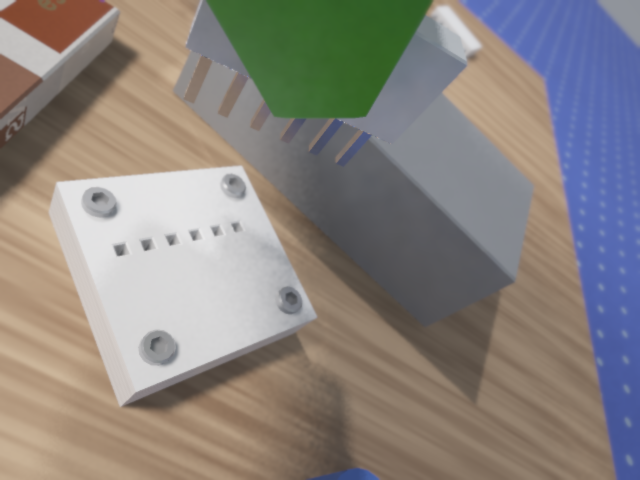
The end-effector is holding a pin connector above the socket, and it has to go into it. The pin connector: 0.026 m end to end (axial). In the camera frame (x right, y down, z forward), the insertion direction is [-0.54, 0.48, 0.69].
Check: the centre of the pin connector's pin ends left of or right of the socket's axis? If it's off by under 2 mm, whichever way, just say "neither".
neither
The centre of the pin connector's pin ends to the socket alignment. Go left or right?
Left
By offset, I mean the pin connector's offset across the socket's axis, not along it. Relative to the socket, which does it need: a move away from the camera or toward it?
toward
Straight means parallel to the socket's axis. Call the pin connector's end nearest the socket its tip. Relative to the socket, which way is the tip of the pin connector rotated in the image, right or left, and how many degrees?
Right, 2 degrees
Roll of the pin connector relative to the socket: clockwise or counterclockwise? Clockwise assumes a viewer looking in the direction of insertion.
Clockwise
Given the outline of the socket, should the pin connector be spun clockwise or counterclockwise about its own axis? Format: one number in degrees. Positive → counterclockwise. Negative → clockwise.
+33
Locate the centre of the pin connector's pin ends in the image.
(269, 132)
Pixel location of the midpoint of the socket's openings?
(185, 236)
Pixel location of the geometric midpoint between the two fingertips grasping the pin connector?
(320, 80)
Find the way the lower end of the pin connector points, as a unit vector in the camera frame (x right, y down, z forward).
[-0.50, 0.49, 0.72]
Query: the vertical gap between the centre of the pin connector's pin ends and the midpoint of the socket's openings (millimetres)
33.0 mm
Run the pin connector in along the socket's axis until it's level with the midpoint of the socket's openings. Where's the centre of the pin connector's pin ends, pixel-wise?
(194, 235)
